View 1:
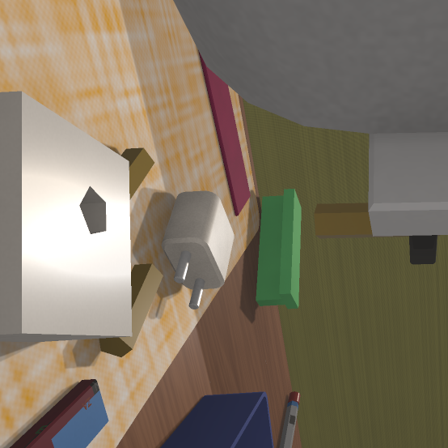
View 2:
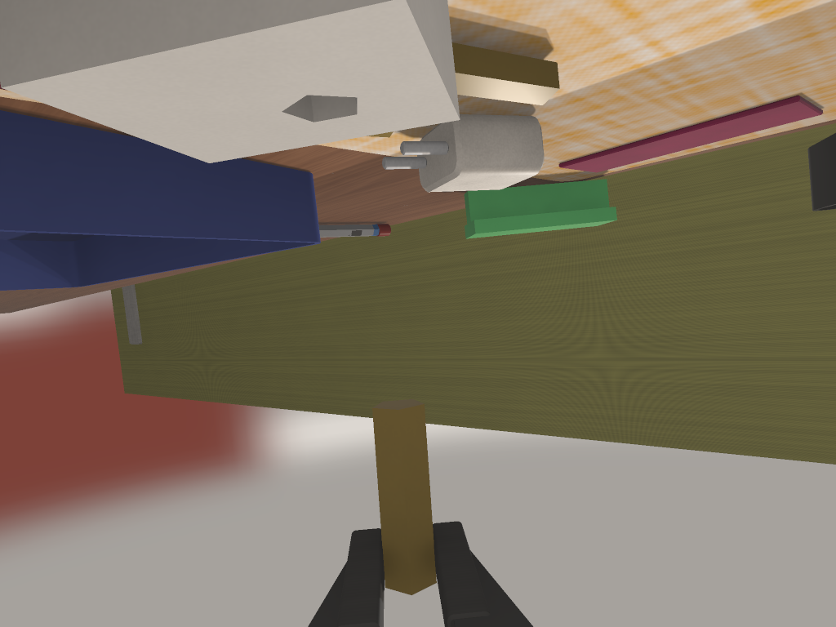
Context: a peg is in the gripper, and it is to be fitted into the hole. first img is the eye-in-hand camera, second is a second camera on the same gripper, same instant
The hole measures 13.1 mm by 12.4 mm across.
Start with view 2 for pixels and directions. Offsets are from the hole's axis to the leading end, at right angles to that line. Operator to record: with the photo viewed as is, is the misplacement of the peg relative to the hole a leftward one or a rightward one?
Rightward
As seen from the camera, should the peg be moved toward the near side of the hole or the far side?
near
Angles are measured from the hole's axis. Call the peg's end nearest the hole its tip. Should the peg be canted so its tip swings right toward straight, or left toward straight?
Left
